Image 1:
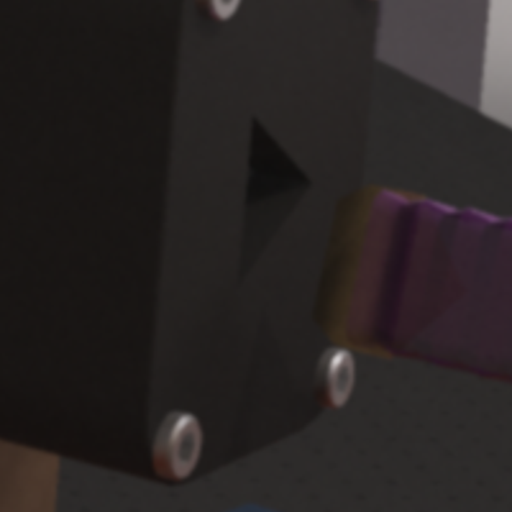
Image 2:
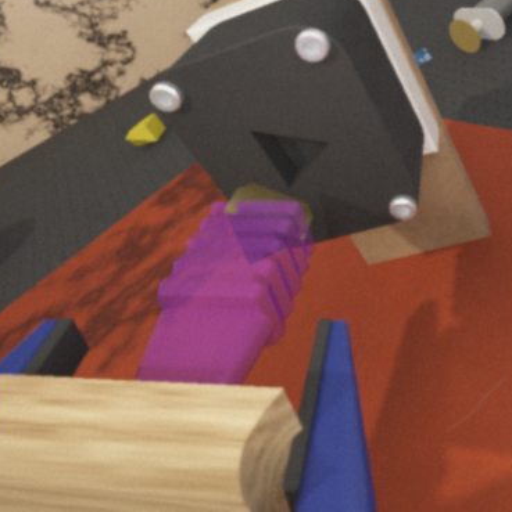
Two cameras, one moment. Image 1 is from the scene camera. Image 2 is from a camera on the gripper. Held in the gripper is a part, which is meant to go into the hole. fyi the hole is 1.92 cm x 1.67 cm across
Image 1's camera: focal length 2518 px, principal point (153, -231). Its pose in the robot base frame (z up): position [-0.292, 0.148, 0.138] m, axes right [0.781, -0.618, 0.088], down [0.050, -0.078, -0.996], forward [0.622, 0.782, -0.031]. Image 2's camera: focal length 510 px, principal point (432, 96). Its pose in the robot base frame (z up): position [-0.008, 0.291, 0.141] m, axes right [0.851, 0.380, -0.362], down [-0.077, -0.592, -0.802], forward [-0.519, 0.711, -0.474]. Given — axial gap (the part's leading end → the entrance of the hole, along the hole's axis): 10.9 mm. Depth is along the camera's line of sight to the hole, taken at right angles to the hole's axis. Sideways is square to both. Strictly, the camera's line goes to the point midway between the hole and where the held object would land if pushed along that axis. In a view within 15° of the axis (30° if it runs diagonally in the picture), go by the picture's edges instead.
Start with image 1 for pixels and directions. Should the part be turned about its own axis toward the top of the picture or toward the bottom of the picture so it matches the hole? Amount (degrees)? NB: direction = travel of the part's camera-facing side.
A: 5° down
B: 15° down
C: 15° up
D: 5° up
B
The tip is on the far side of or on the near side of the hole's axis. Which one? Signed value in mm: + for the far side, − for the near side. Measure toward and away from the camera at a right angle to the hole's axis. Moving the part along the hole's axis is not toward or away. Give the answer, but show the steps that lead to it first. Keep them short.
Image 1: tip at (340, 262), hole at (268, 195)
Image 2: tip at (277, 203), hole at (289, 154)
Let g be the gap along the axis, d the offset away from image 1's camera, and s the offset downward in image 1
s ≈ 5.6 mm
In image 1 it looks 9.0 mm out along the axis: 0.9 g + 0.44 d = 9.0
In image 2 it looks 1.9 mm across the axis (right is positive): 0.82 d + 0.58 s = 1.9
Solving: g = 10.8 mm, d = -1.6 mm
=> -1.6
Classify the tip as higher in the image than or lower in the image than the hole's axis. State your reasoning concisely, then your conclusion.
Tip at (340, 262), hole at (268, 195)
Gap along the axis ≈ 10.9 mm
Pushed straight in, it lands at (252, 243)
Its miss has a component of 51.1 px toward the bottom of the picture
Scale that way ≈ 9.07 px/mm
Offset = 51.1 / 9.07 = 5.6 mm
=> Lower
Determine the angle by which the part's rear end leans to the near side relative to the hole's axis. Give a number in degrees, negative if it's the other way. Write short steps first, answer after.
If it were straight, the part would be seen about 66° from end-on
It's seen about 62° from end-on
Its rear end leans 66 - 62 = 4° to the near side, so its tip points to the far side
=> 4
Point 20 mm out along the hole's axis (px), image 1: (431, 227)
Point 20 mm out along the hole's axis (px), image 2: (263, 213)
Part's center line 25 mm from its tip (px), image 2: (230, 297)
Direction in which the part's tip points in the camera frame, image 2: [0.10, -0.54, 0.84]
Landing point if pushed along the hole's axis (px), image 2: (290, 173)
